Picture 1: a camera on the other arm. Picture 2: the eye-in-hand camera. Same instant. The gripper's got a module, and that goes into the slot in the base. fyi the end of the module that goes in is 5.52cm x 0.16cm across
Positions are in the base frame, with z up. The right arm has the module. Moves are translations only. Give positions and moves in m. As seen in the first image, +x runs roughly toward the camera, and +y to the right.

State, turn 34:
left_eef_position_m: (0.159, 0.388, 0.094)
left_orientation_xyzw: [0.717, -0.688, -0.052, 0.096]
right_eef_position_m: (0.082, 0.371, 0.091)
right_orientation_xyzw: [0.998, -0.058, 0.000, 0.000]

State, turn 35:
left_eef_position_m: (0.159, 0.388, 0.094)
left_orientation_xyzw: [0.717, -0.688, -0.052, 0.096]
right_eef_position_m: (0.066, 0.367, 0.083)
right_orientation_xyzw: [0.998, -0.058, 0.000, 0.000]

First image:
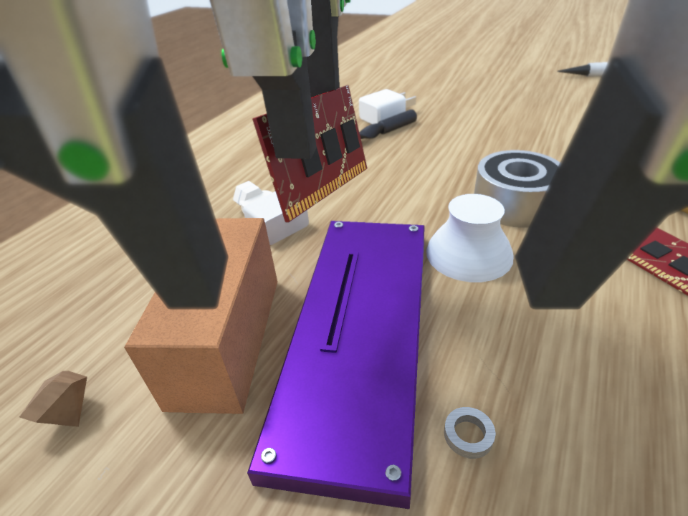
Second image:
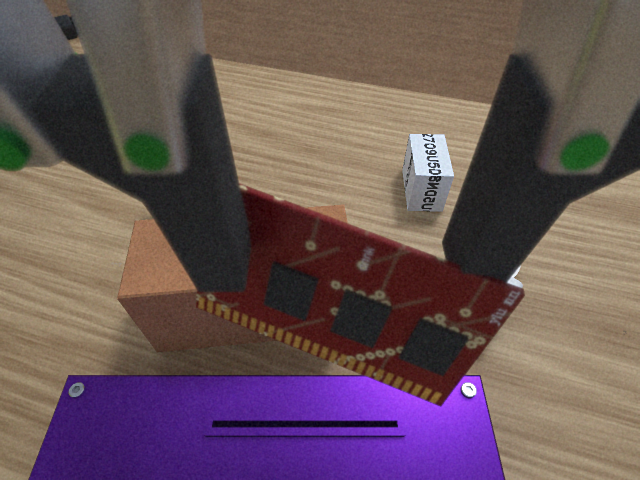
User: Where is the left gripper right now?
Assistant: (0.159, 0.388, 0.094)
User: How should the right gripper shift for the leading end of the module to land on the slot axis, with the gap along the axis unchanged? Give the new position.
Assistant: (0.070, 0.368, 0.083)
